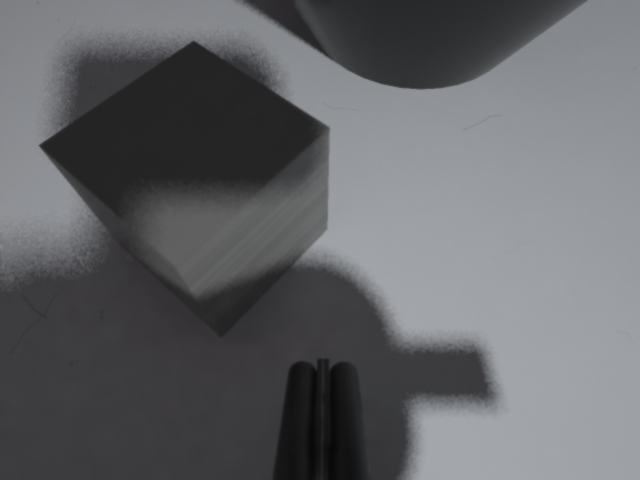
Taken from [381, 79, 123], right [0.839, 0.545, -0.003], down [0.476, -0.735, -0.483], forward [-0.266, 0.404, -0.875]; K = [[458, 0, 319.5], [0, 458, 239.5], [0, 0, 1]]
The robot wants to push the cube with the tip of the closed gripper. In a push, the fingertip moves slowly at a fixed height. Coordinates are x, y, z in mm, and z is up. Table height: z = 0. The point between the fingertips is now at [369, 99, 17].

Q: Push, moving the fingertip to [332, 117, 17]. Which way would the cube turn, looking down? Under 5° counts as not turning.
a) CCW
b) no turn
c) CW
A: b

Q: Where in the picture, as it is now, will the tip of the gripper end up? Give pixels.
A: [244, 241]

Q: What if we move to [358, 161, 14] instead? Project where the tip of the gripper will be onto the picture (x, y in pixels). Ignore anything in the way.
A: [405, 180]
